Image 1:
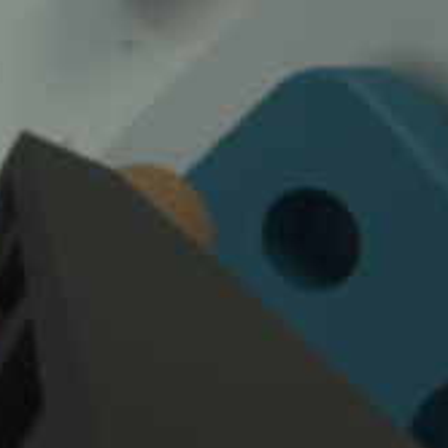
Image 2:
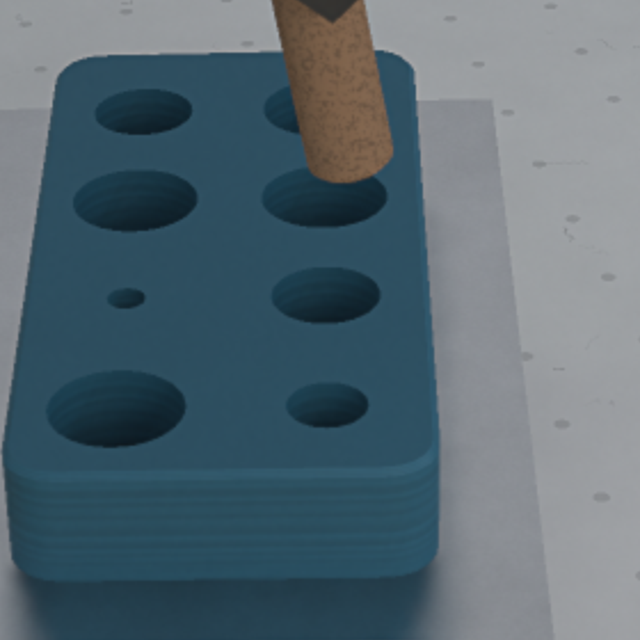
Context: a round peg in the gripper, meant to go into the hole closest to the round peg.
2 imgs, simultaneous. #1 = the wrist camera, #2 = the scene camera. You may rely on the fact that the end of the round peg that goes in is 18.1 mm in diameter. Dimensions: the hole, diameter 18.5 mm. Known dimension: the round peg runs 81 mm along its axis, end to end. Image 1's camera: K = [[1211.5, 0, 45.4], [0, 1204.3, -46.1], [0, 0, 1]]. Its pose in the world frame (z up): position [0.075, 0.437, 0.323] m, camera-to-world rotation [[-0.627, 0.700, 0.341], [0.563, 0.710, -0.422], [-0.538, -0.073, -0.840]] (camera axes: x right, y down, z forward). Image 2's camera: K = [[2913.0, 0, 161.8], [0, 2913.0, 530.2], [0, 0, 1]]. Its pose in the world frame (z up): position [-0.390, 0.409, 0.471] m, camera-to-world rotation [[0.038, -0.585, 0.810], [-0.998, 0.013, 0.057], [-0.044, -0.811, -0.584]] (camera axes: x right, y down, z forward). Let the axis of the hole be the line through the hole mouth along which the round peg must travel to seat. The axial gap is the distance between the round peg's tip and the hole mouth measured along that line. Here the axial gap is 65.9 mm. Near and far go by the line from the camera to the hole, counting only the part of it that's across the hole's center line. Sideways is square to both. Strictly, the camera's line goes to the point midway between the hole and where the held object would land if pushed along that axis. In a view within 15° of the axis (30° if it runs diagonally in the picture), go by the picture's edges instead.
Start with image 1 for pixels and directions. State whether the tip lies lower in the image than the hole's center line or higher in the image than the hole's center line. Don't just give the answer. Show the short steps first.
Tip at (147, 230), hole at (309, 239)
Gap along the axis ≈ 65.9 mm
Pushed straight in, it lands at (320, 186)
Its miss has a component of 47.9 px up in the image
Scale that way ≈ 5.79 px/mm
Offset = 47.9 / 5.79 = 8.3 mm
Answer: higher
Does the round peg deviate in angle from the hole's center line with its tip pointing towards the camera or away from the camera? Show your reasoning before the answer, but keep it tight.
If it were straight, the round peg would be seen about 29° from end-on
It's seen about 21° from end-on
Its tail end leans 29 - 21 = 8° towards the camera, so its tip points away from the camera
Answer: away
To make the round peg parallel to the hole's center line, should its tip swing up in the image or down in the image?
down
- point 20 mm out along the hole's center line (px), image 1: (266, 254)
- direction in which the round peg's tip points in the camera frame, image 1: [0.38, 0.02, 0.93]
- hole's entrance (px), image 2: (327, 404)
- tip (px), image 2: (351, 160)
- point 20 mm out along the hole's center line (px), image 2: (326, 328)
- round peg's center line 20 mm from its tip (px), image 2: (334, 80)
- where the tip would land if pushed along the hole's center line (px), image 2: (353, 424)
